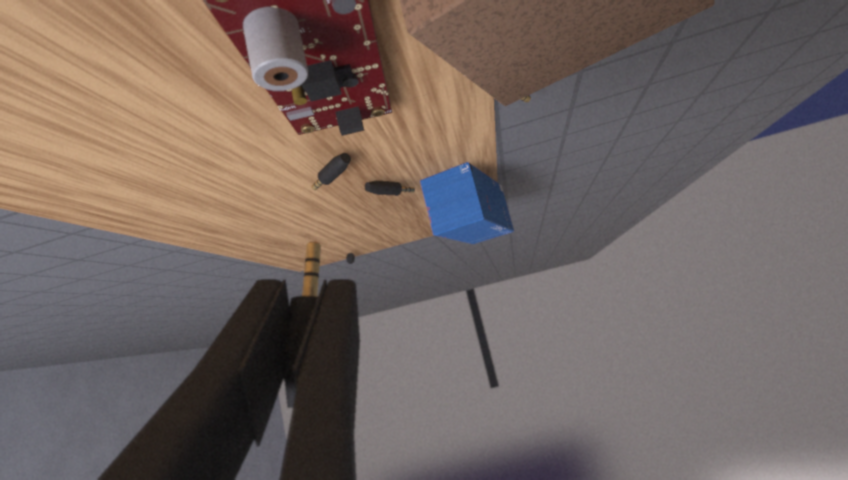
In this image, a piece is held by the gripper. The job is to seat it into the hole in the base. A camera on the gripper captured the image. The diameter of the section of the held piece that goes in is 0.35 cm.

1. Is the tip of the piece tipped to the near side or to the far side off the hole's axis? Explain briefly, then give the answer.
If it were straight, the piece would be seen about 76° from end-on
It's seen about 70° from end-on
Its rear end leans 76 - 70 = 6° to the near side, so its tip points to the far side
=> Far side
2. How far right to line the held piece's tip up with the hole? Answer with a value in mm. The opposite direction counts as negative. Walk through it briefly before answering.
Tip at (314, 243), hole at (281, 76)
Gap along the axis ≈ 44.8 mm
Pushed straight in, it lands at (281, 78)
Its miss has a component of 0.5 px right
Scale that way ≈ 3.97 px/mm
Offset = 0.5 / 3.97 = 0.1 mm
=> -0.1
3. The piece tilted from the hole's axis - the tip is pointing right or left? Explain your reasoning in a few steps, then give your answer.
Tip at (314, 243)
20 mm back along its center line: (307, 325)
If it were straight, that would be at (330, 324)
The difference has a component of 22.3 px left
At about 4.47 px/mm, that's 22.3 / 4.47 = 5.0 mm
Its rear end leans asin(5.0 / 20) = 14° that way, so its tip points right
=> Right
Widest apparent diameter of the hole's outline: 16 px
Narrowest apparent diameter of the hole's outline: 9 px
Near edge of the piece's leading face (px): (313, 241)
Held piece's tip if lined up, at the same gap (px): (313, 242)
